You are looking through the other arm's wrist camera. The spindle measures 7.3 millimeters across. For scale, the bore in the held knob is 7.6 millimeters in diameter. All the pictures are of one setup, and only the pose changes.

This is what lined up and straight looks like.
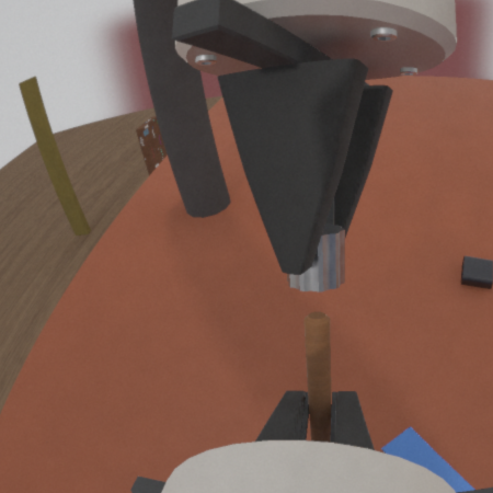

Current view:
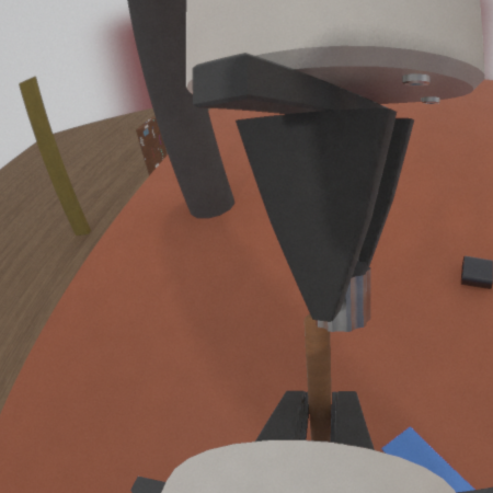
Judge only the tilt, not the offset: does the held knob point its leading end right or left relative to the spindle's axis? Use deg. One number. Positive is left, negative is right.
-2
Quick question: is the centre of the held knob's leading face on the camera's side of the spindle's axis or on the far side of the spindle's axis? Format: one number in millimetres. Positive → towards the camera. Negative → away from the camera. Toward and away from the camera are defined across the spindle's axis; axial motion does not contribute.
+3.1
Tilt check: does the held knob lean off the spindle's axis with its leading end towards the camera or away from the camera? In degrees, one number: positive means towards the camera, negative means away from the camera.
-1
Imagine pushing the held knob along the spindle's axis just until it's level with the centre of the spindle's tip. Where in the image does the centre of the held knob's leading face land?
(342, 319)

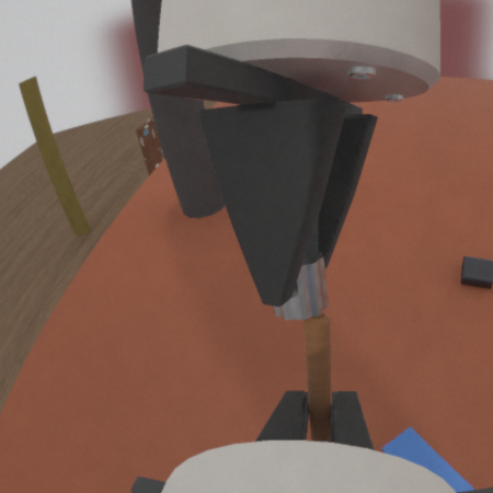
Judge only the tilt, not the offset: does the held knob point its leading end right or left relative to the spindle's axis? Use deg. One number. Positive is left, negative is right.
-5
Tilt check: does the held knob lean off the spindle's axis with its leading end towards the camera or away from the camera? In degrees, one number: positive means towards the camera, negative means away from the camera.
-1
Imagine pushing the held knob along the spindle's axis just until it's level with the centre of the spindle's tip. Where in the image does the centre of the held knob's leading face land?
(301, 315)

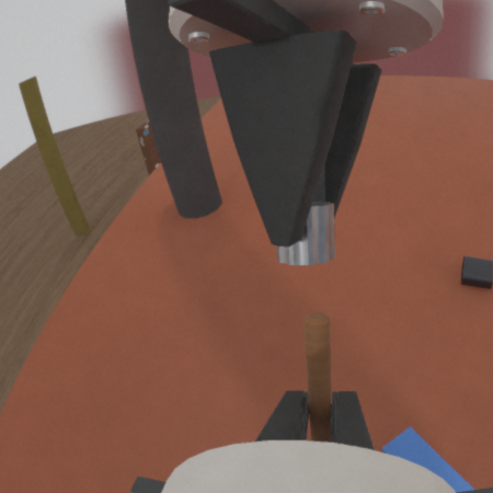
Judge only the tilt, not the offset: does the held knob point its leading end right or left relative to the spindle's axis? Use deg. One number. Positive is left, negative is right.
-1
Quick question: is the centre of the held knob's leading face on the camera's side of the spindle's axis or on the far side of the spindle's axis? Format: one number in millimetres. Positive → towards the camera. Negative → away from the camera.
-1.0
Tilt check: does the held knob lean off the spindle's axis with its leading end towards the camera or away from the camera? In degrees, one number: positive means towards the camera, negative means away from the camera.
+3
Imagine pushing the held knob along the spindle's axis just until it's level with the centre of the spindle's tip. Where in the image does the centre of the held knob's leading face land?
(307, 314)

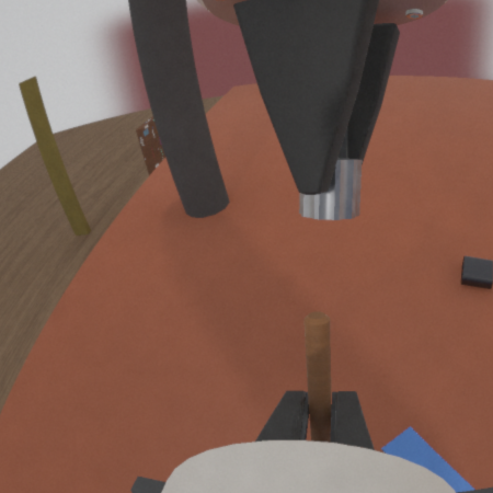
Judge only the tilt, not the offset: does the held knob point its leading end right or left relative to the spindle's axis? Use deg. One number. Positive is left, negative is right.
+2
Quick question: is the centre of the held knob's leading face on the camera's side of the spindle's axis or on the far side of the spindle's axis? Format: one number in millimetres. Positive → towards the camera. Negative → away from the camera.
-0.8
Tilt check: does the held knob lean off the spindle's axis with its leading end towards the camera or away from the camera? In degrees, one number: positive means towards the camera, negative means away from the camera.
-1
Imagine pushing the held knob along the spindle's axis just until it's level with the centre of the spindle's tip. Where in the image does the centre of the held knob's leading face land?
(330, 313)
